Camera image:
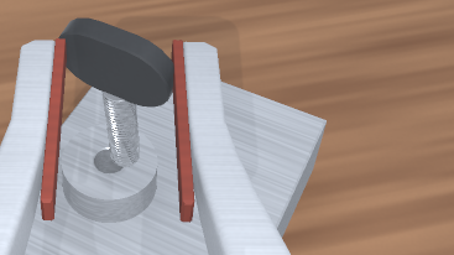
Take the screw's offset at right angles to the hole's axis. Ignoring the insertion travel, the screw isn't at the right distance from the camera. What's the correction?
Move it farther from the camera.
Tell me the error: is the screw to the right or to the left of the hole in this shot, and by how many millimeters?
To the right, 3.2 millimeters
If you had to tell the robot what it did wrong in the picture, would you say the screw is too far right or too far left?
I'd say it's too far right.
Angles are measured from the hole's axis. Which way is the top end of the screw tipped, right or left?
It's tipped left.
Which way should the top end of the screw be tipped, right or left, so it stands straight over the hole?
It should be tipped right.
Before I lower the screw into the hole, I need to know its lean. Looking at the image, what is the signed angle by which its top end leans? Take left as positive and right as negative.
4°
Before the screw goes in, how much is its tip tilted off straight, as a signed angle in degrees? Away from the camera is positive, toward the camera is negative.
+9°
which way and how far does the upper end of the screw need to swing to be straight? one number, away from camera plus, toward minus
+9°
